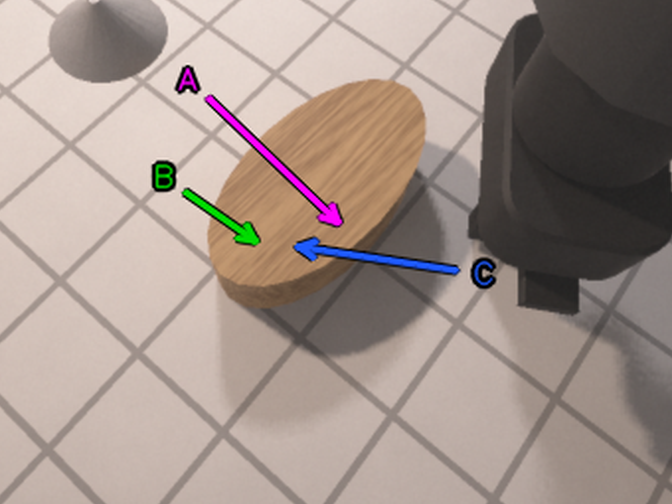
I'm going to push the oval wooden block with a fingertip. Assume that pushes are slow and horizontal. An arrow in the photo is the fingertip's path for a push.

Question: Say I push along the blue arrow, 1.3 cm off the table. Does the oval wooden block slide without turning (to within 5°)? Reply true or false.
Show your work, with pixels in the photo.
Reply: The push goes from (455, 270) to (298, 246).
In the photo, it goes mostly left.
The center of mass is at (319, 192).
The push's line passes below the center of mass.
Pushing left, below the center of mass, turns it clockwise.
Answer: false
